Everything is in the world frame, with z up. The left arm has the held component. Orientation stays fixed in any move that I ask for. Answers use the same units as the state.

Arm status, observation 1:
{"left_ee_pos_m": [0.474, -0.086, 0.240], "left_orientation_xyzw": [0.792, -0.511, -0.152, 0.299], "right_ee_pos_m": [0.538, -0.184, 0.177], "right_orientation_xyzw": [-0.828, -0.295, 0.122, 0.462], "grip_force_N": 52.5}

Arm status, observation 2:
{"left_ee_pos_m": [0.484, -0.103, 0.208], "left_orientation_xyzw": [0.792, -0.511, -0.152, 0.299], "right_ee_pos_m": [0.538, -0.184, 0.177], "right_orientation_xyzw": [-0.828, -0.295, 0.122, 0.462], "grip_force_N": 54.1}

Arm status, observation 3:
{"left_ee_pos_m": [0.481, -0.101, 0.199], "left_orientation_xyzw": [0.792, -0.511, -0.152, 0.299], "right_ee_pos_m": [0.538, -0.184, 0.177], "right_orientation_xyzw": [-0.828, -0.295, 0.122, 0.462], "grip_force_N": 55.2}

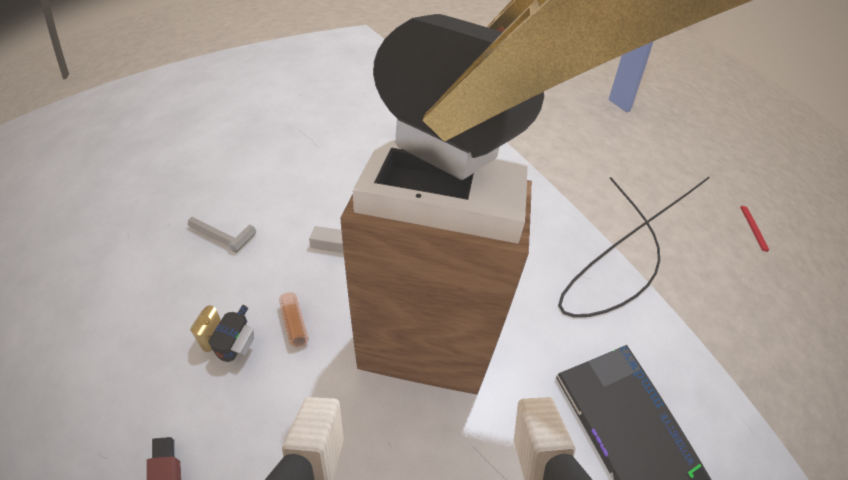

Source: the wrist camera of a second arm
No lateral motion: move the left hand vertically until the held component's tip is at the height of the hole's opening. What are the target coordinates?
[0.481, -0.101, 0.194]
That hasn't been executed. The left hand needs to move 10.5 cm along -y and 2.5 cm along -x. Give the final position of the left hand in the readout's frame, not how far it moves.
[0.456, -0.206, 0.199]
